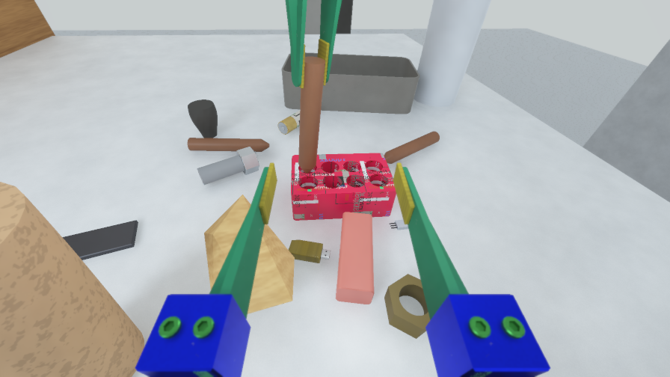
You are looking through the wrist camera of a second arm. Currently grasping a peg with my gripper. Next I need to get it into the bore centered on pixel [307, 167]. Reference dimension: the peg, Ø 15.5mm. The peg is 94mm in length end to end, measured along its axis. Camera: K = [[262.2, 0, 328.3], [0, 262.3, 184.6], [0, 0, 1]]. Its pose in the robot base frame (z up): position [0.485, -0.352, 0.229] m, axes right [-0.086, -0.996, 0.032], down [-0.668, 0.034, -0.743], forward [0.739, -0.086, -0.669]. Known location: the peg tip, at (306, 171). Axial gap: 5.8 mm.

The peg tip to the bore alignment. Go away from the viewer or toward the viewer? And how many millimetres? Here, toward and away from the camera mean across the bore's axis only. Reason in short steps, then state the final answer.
Leading end at (306, 171), bore at (307, 167)
Gap along the axis ≈ 5.8 mm
Pushed straight in, it lands at (307, 176)
Its miss has a component of 9.1 px toward the viewer
Scale that way ≈ 0.68 px/mm
Offset = 9.1 / 0.68 = 13.4 mm
So: Away, 13.4 mm
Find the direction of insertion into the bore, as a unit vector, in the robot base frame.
[0.00, 0.00, -1.00]
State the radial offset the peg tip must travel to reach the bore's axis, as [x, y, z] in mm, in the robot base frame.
[13.3, -1.0, 0.0]
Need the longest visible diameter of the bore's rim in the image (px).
18 px
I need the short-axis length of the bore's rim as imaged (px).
11 px
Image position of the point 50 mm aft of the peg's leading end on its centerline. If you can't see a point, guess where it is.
(309, 121)
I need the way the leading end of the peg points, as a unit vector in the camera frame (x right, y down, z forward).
[-0.10, 0.74, 0.66]
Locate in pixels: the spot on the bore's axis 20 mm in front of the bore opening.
(307, 150)
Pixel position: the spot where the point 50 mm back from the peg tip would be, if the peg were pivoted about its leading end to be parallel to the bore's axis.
(305, 120)
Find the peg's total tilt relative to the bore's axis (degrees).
4 degrees
